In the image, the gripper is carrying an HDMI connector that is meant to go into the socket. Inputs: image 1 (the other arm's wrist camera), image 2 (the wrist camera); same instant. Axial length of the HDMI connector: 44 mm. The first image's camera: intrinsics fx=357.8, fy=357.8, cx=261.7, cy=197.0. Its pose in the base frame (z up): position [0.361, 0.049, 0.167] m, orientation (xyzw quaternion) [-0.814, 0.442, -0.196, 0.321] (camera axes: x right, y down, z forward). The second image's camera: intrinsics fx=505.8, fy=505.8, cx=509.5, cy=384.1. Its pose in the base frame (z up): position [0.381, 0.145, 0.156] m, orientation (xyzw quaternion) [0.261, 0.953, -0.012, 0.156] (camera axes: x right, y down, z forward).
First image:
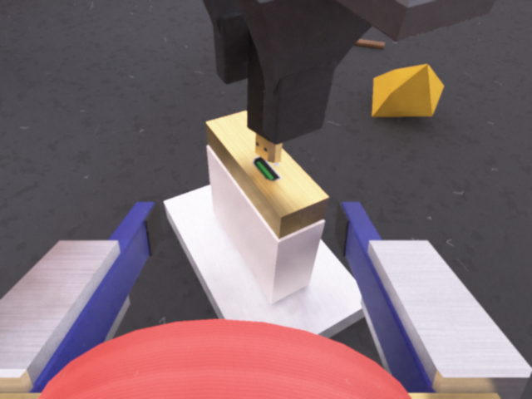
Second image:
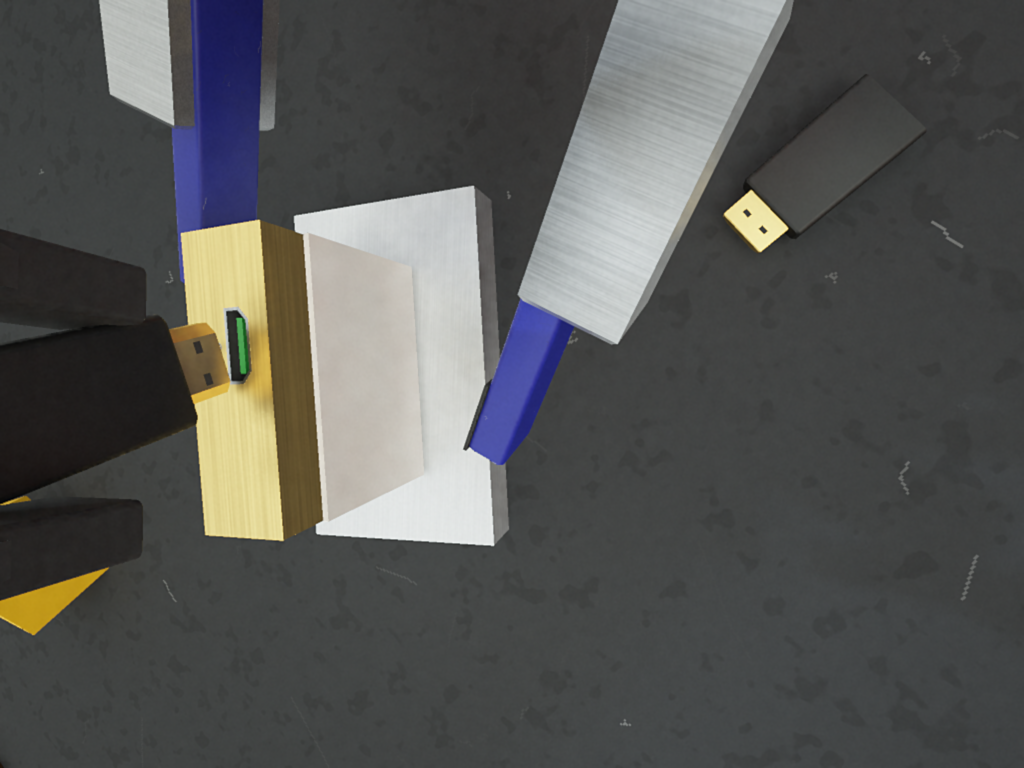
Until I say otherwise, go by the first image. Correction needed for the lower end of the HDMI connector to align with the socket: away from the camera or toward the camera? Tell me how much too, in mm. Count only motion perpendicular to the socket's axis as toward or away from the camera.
2.7 mm toward
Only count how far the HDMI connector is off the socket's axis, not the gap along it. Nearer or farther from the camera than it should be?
farther
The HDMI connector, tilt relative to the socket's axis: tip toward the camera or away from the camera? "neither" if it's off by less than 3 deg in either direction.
toward
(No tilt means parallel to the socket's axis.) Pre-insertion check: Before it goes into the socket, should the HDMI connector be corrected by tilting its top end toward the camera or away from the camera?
Its top end should be tilted 17° toward the camera.
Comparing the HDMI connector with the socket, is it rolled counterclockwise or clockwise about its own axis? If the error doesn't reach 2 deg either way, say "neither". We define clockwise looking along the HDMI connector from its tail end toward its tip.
neither
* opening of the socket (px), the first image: (265, 168)
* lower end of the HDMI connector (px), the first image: (266, 156)
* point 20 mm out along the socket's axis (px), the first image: (267, 125)
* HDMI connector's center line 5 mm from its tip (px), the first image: (266, 144)
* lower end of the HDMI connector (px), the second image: (216, 357)
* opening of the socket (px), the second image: (238, 345)
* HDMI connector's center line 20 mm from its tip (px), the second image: (103, 391)
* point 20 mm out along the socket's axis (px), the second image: (138, 344)
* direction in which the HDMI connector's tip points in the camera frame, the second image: [0.42, -0.32, 0.85]
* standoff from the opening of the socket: 3.8 mm
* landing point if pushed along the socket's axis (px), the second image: (232, 357)
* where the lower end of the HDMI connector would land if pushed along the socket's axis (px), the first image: (265, 164)
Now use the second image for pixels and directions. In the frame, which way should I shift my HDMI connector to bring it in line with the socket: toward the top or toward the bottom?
top
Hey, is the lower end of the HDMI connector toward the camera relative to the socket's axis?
no
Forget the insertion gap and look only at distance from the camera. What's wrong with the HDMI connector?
Too far from the camera.
